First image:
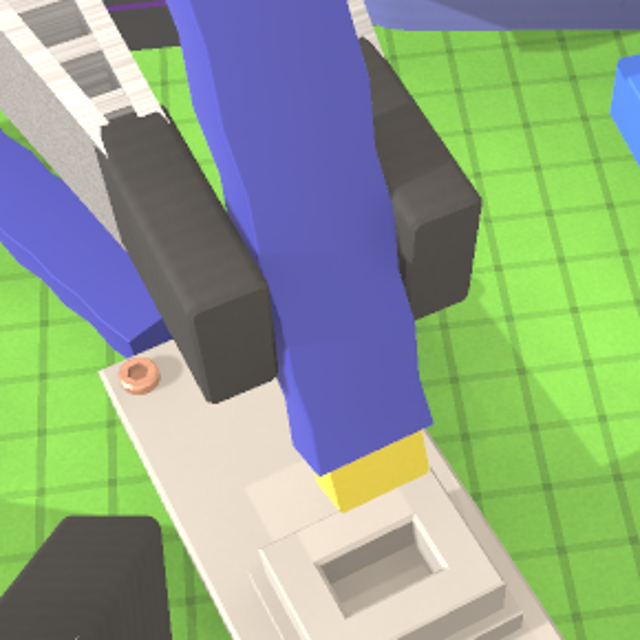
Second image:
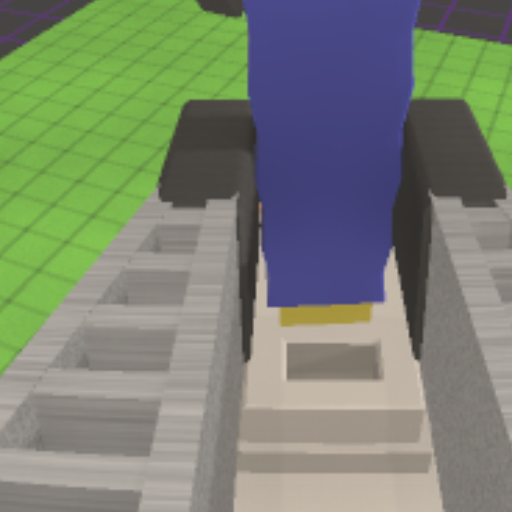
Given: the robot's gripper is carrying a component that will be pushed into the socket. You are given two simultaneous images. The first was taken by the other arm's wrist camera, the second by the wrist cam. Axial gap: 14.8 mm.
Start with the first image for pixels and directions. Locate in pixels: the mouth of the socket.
(380, 564)
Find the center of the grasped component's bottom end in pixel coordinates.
(374, 480)
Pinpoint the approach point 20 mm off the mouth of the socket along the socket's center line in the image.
(371, 489)
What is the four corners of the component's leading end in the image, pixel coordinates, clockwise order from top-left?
(321, 487), (403, 448), (427, 473), (343, 513)
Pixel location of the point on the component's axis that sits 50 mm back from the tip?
(279, 85)
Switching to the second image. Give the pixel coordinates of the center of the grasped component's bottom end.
(324, 304)
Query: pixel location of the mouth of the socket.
(332, 359)
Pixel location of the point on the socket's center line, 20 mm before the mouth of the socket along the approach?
(339, 259)
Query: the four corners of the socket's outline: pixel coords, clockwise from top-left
(286, 340), (376, 341), (380, 378), (286, 377)
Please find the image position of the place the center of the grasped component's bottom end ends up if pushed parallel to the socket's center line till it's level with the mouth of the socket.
(319, 376)
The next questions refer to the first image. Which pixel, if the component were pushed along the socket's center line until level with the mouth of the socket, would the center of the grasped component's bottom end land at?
(380, 535)
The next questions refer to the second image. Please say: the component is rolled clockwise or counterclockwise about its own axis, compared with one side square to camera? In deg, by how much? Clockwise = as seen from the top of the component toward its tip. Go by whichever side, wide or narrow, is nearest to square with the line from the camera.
Counterclockwise, 4°
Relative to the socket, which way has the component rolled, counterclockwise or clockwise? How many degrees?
Counterclockwise, 2°
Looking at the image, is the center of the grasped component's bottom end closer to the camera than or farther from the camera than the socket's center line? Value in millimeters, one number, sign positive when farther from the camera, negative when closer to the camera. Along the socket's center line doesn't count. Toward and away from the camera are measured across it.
-4
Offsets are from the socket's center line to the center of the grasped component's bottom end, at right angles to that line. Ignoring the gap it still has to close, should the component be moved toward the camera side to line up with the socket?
No
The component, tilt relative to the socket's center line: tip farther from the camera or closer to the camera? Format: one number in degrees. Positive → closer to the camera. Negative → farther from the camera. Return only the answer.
-21
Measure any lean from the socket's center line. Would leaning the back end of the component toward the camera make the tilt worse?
Yes
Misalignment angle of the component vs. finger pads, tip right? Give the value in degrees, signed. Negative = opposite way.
+1
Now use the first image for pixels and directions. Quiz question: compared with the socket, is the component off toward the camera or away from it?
Away from it
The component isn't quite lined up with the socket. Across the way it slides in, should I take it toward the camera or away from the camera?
toward
